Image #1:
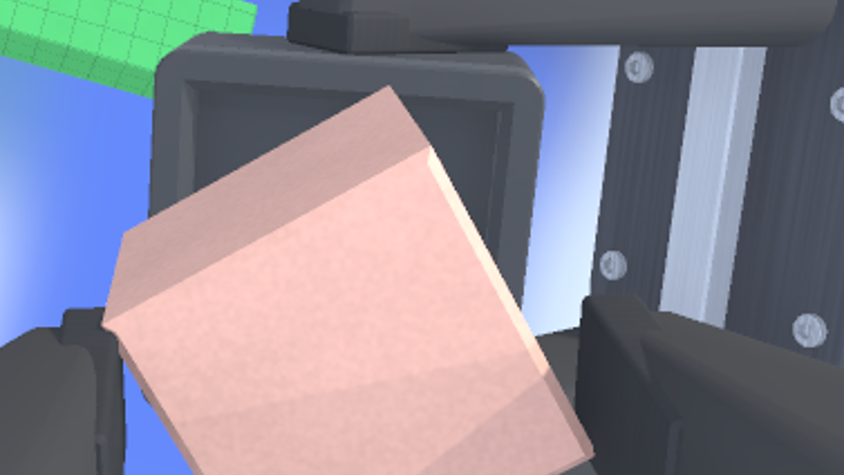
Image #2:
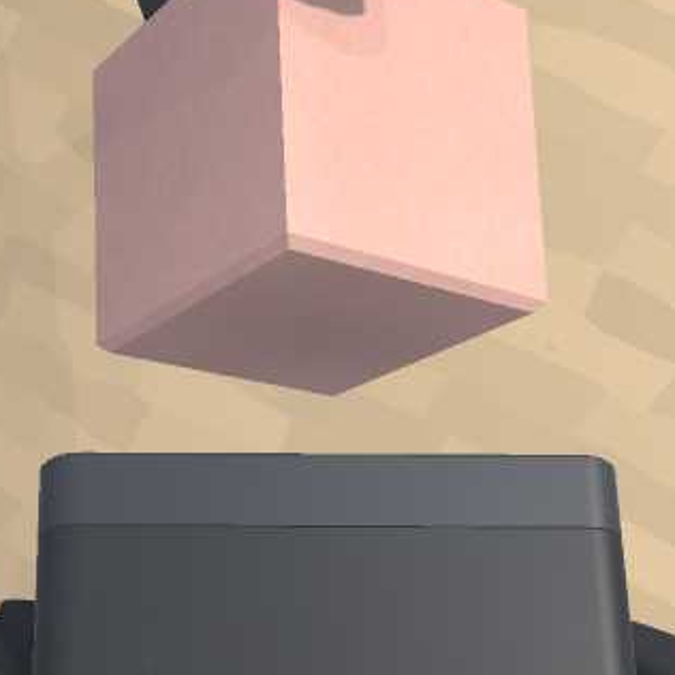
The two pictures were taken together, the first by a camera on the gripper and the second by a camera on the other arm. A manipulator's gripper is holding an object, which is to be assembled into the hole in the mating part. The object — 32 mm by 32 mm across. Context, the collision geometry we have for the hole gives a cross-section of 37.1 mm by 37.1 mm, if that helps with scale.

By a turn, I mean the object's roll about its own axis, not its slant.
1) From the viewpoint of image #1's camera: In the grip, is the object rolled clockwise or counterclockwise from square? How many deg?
counterclockwise, 28°
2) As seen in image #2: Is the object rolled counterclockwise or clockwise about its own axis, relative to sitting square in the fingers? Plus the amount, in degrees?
clockwise, 28°
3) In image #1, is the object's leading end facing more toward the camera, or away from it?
away
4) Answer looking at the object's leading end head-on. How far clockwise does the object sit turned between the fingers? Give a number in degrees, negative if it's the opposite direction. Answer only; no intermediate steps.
28
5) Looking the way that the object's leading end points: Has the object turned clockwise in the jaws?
no
